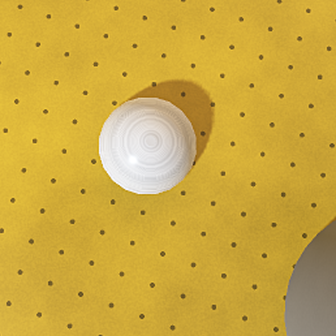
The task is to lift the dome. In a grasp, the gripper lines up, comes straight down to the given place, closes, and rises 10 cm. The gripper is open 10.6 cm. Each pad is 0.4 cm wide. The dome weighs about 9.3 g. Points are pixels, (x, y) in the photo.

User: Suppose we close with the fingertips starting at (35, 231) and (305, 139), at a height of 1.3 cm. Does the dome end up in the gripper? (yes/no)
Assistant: no
